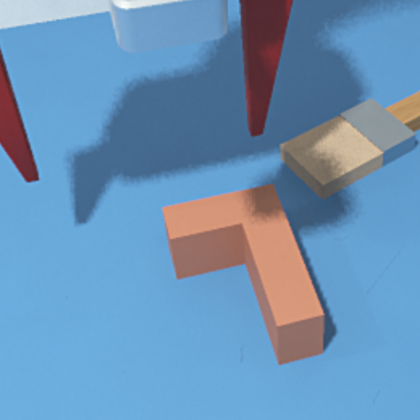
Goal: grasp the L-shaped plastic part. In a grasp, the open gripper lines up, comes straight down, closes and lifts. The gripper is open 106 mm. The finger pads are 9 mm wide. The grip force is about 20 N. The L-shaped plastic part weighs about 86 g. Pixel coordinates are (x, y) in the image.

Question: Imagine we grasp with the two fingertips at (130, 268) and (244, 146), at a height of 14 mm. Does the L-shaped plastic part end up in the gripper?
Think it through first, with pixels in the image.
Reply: Way in: clear.
The fingers overlap it by 19 mm from their tips.
They only catch its edge, so the first finger pushes it aside.
Answer: No
